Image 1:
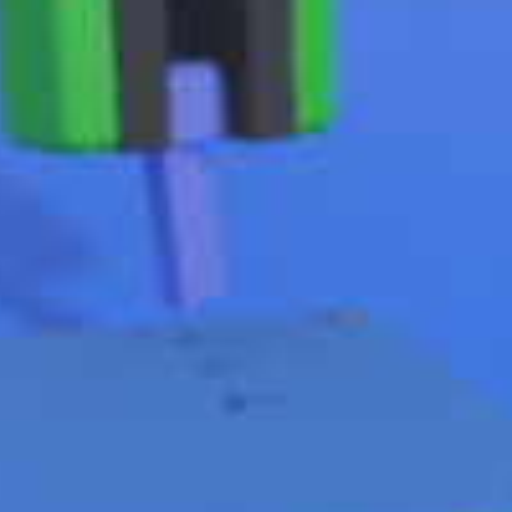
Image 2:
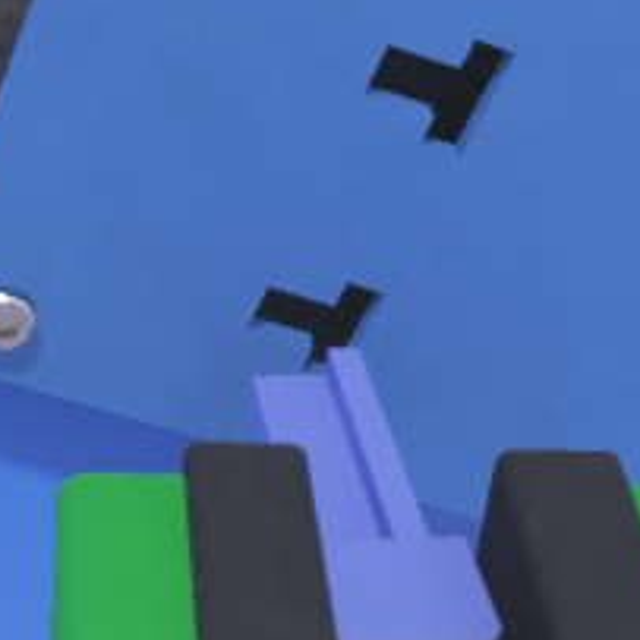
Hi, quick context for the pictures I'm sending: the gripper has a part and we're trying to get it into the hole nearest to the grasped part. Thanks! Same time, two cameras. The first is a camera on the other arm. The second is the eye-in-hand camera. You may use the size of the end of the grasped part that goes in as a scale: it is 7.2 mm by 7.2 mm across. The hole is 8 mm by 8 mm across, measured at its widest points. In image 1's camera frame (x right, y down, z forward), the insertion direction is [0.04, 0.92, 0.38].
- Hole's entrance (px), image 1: (203, 338)
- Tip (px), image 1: (197, 302)
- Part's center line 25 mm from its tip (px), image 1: (172, 111)
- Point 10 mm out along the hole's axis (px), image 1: (200, 263)
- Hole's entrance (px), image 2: (309, 323)
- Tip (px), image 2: (301, 390)
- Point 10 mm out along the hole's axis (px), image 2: (324, 406)
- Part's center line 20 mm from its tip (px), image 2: (363, 584)
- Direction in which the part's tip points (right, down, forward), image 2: [-0.06, -0.60, 0.80]
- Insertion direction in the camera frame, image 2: [0.03, -0.59, 0.80]
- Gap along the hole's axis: 4.4 mm
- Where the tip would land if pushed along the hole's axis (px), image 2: (295, 355)
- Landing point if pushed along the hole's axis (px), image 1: (199, 334)
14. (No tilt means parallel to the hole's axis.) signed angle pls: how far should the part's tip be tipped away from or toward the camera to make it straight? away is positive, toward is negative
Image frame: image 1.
-2°
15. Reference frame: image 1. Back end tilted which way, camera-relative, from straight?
Toward the camera.
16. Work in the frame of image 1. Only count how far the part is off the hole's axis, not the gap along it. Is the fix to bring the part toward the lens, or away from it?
Toward the lens, 2.8 mm.
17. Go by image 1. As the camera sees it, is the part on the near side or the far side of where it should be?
the far side
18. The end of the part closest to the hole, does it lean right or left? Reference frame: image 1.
It leans right.
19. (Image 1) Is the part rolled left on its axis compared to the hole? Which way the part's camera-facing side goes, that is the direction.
No
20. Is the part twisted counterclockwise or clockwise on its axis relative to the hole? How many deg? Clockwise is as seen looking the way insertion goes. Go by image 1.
Counterclockwise, 18°
